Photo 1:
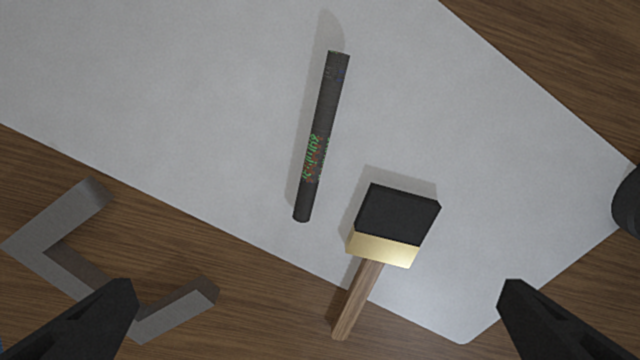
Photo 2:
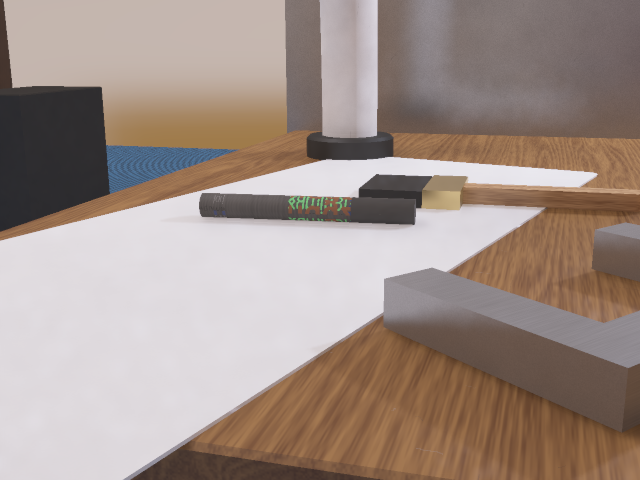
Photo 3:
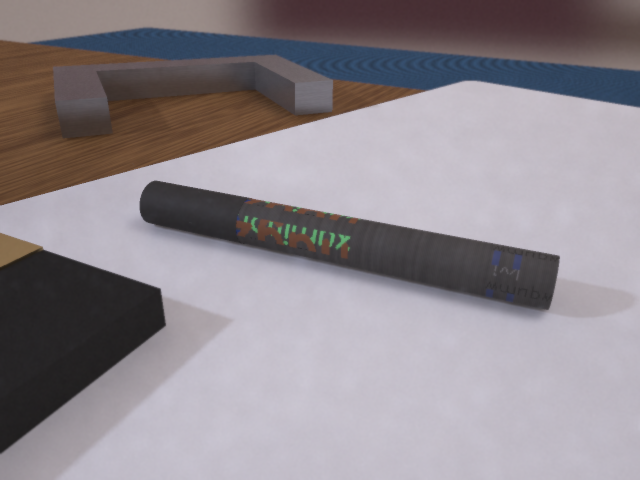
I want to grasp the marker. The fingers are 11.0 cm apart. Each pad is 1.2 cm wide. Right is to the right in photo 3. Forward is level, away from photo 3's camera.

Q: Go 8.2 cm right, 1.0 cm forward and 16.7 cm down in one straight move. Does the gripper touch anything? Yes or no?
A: No
